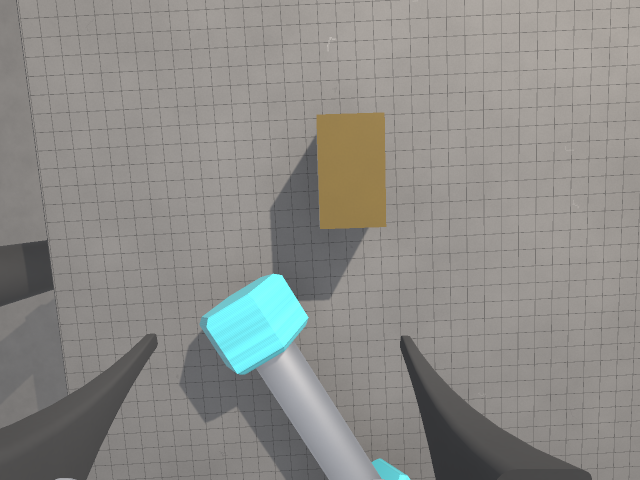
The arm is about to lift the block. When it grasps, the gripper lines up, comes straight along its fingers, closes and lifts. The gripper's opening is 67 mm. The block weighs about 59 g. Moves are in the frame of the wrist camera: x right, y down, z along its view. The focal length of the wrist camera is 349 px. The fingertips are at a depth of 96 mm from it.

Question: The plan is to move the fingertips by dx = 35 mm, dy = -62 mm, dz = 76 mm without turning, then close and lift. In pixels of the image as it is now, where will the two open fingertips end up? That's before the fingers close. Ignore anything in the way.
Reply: (299, 170) and (435, 171)

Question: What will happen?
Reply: It's held firmly, and lifts cleanly.

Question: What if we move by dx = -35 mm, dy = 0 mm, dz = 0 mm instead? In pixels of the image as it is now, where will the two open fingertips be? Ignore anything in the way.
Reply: (30, 339) and (275, 341)

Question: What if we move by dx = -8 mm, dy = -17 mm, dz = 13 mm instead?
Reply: (149, 272) and (364, 274)

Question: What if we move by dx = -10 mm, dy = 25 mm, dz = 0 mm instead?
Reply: (120, 429) and (363, 430)

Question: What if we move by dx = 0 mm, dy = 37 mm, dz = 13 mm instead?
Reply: (176, 446) and (390, 447)
